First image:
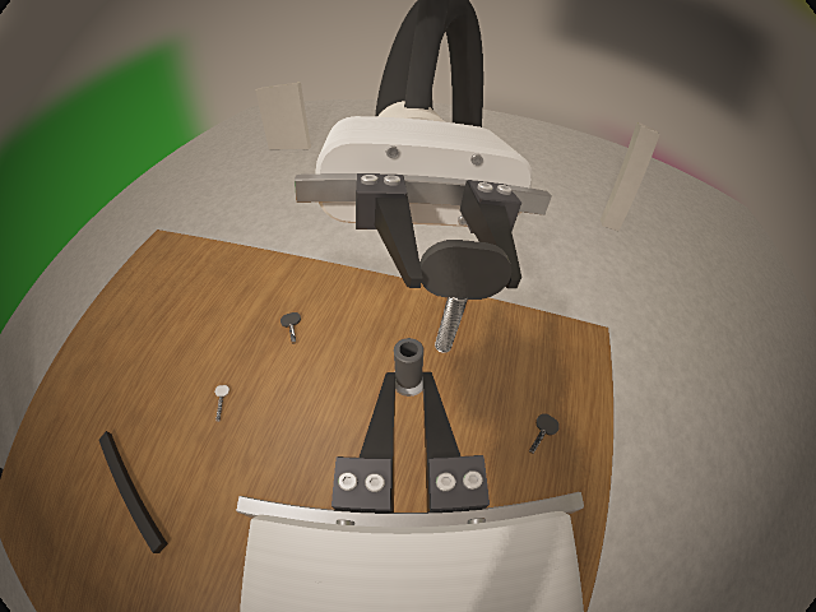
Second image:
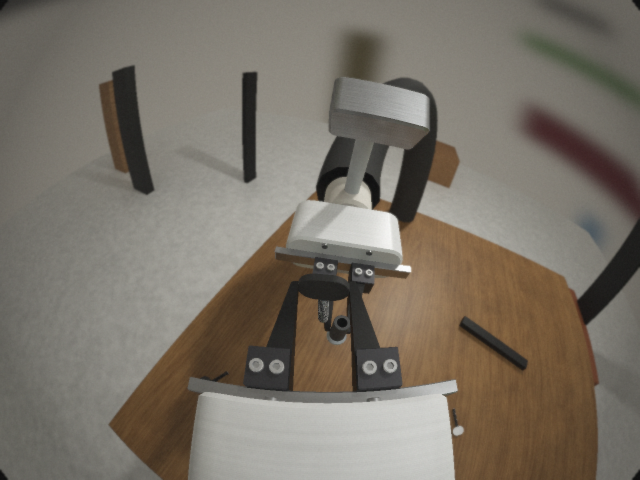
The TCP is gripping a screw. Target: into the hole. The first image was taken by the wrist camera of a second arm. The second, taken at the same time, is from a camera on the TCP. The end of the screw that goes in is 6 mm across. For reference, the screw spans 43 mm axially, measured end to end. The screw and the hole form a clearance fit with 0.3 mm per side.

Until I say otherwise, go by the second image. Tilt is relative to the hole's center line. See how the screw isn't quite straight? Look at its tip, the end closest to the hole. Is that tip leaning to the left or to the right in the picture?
Right
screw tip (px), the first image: (443, 346)
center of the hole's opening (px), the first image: (408, 349)
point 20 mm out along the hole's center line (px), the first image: (408, 310)
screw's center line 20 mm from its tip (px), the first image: (455, 306)
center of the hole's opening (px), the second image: (342, 322)
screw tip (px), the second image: (323, 318)
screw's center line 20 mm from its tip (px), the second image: (323, 302)
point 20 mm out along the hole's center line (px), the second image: (348, 307)
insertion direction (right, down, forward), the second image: [-0.10, 0.69, 0.72]
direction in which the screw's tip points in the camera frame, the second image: [0.00, 0.70, 0.71]
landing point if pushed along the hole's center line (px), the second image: (322, 319)
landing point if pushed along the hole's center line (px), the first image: (442, 349)
